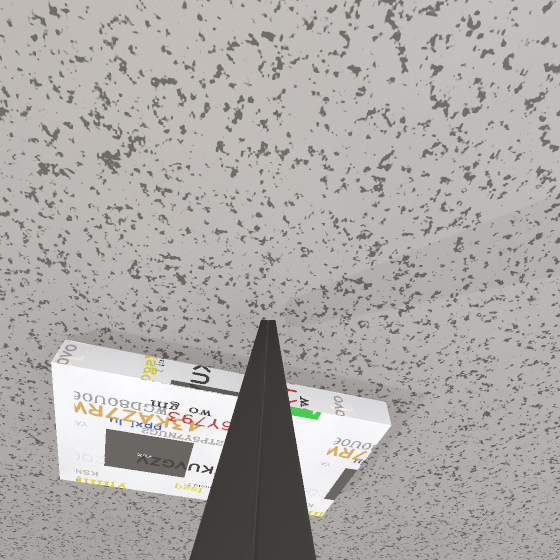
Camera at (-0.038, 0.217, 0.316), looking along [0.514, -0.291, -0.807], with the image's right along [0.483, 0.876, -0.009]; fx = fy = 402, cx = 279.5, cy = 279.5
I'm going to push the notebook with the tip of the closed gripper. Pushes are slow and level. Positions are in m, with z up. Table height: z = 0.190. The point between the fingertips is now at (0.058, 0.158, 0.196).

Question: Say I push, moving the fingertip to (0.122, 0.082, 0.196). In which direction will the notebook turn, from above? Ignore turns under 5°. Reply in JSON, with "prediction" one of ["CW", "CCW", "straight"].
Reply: {"prediction": "straight"}

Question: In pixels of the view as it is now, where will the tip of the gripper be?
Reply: (206, 454)
